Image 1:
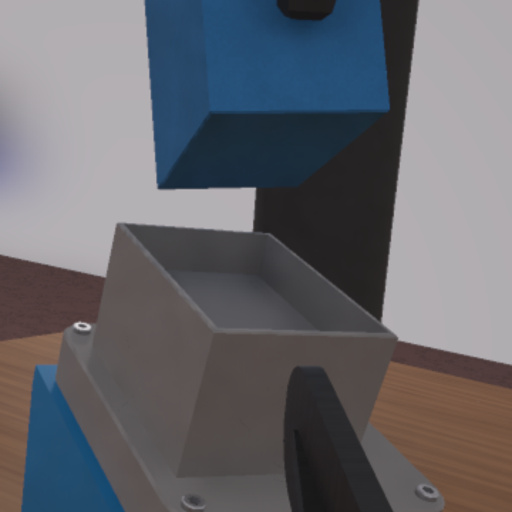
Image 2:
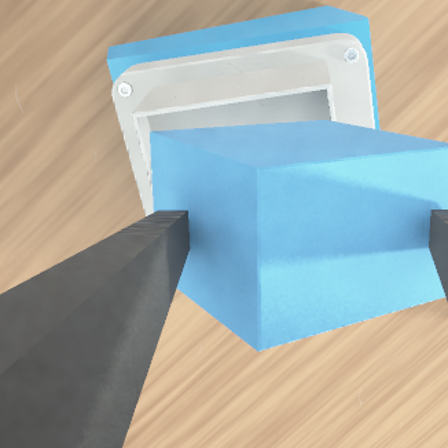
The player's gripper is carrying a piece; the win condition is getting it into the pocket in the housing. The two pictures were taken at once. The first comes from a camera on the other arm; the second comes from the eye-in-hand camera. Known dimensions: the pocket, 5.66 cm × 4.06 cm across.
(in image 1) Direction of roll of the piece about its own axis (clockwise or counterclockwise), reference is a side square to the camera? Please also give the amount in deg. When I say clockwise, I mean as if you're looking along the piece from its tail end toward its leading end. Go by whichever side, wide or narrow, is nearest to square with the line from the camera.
Counterclockwise, 19°
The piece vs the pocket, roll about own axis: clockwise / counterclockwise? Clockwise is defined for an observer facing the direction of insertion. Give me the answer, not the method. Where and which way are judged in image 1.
Clockwise
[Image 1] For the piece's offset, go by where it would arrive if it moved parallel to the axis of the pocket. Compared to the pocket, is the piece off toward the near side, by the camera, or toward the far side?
Toward the far side, 0.9 mm.
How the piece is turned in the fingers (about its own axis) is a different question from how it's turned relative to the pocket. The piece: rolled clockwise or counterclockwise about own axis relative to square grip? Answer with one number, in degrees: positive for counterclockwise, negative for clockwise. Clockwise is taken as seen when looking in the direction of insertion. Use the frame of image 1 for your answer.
-1
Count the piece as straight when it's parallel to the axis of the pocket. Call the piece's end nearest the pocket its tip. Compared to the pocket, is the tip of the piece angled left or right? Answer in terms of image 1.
Right.
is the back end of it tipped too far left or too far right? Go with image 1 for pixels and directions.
left
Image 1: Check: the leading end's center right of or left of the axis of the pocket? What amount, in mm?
Left, 3.8 mm
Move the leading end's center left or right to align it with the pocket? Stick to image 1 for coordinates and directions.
Right
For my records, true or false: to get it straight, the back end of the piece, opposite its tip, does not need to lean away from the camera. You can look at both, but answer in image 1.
True
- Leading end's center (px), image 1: [260, 155]
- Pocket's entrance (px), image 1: [246, 274]
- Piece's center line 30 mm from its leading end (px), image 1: [249, 21]
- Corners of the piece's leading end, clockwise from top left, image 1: [211, 114], [387, 112], [297, 186], [159, 189]
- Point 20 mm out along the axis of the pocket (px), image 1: [269, 189]
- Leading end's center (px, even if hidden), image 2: [244, 191]
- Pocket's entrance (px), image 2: [244, 168]
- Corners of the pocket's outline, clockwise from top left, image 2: [136, 117], [327, 88], [344, 215], [169, 239]
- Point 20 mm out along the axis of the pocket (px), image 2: [238, 193]
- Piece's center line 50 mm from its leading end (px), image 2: [364, 240]
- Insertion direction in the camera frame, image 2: [-0.02, -0.43, 0.90]
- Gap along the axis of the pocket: 26.6 mm
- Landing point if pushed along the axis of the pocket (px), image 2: [251, 158]
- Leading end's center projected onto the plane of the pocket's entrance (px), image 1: [230, 269]
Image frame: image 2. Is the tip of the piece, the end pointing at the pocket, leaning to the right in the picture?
No
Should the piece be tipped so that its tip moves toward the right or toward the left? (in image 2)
Its tip should move toward the right.
